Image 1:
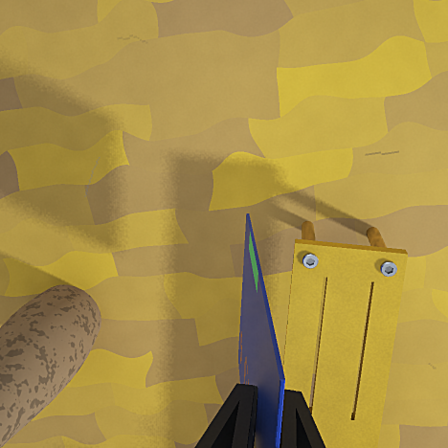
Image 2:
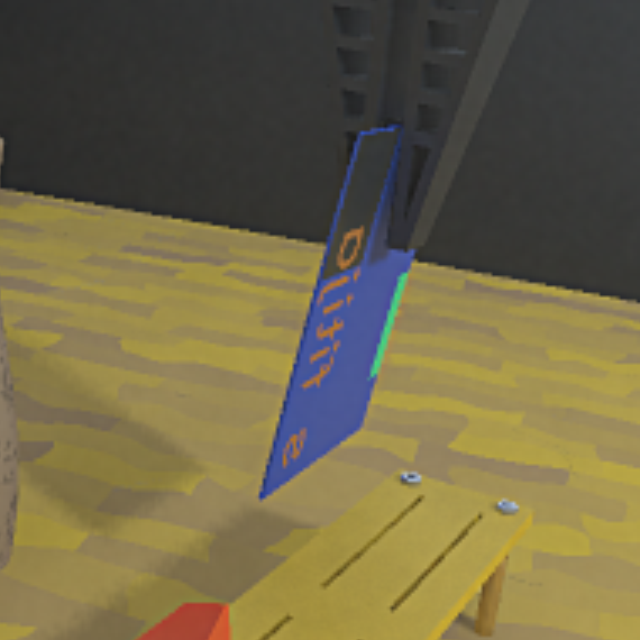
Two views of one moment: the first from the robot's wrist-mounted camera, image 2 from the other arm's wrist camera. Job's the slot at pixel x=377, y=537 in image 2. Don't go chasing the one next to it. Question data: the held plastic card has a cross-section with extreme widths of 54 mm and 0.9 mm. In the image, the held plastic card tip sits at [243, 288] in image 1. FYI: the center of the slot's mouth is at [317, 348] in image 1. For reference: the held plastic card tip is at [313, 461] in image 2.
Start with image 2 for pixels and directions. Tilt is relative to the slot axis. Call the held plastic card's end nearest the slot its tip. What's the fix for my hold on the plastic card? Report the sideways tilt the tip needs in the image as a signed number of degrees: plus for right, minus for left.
8.0°
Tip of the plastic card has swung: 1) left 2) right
1
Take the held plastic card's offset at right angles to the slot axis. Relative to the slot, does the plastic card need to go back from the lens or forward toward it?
Forward toward the lens, 30.0 mm.
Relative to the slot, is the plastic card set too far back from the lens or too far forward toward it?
Too far back from the lens, 30.0 mm.
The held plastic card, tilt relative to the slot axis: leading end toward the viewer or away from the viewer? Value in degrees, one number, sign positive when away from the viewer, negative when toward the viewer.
3.9
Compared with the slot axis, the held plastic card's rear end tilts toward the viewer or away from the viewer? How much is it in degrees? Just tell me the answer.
3.9° toward
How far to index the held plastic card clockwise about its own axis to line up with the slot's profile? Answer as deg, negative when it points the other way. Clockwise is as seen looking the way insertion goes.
0.5
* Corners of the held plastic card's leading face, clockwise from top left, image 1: [246, 217], [248, 217], [240, 354], [238, 354]
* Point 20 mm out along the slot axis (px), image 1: [320, 383]
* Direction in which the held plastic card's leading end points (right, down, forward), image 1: [0.00, -0.27, 0.96]
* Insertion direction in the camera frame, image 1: [0.15, -0.25, 0.96]
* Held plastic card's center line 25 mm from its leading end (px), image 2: [339, 370]
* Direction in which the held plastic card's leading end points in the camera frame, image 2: [-0.30, 0.89, 0.33]
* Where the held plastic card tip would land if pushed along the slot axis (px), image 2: [312, 472]
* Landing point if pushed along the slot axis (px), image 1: [244, 284]
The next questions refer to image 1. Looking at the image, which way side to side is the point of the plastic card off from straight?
Left
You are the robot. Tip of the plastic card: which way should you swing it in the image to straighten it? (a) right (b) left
a
